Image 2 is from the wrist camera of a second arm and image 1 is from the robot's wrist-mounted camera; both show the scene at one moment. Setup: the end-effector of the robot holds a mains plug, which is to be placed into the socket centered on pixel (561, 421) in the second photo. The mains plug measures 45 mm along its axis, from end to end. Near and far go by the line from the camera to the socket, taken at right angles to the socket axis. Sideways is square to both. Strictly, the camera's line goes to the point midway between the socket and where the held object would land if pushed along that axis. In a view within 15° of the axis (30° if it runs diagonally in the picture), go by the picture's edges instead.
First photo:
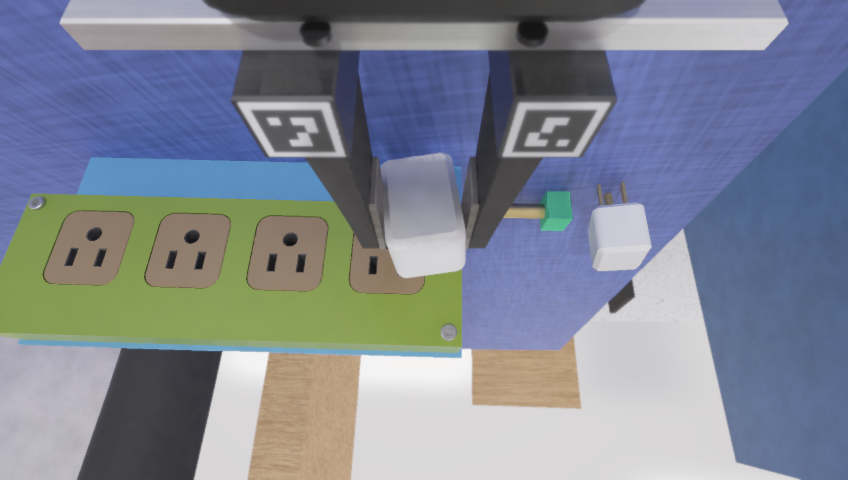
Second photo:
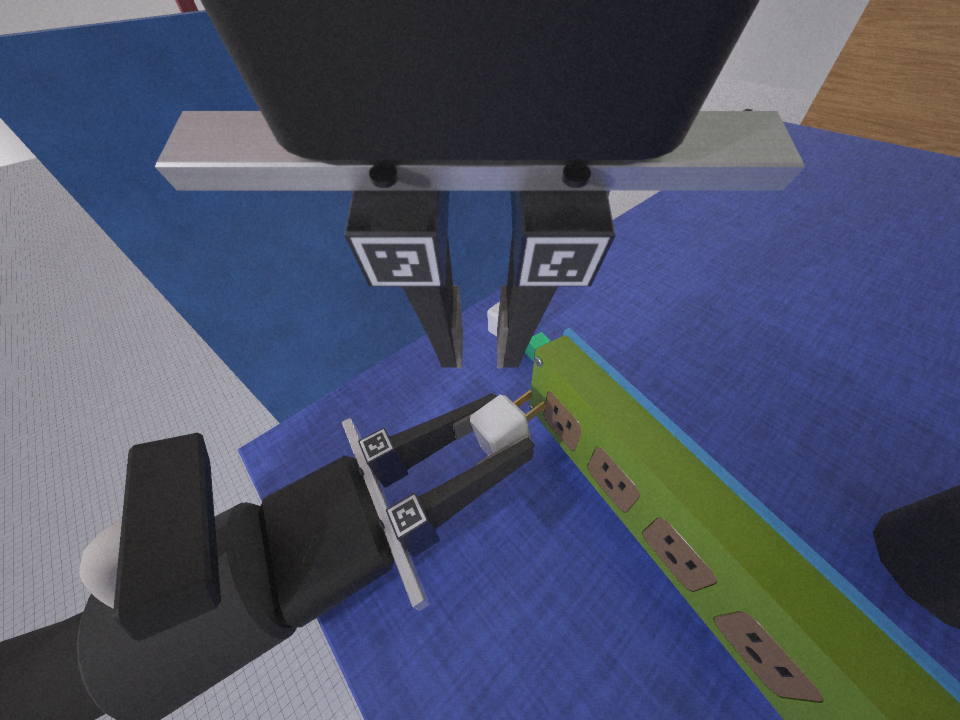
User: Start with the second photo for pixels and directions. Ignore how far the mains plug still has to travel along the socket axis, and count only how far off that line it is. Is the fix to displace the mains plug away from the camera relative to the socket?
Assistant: No
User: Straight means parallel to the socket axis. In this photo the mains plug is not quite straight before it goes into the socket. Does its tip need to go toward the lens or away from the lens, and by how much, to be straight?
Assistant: Away from the lens, 3°
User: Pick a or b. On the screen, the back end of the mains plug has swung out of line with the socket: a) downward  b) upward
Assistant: a
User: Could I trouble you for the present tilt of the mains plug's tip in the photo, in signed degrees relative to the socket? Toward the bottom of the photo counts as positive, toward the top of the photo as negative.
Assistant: -7°
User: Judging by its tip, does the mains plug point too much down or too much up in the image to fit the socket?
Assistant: up
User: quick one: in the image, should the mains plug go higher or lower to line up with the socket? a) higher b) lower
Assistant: b
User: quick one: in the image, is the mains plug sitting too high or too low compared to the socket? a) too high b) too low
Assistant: a
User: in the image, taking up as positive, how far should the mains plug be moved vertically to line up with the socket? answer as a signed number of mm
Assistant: -17.0 mm
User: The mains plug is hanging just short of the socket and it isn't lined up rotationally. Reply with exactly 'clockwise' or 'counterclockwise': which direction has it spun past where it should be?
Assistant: counterclockwise
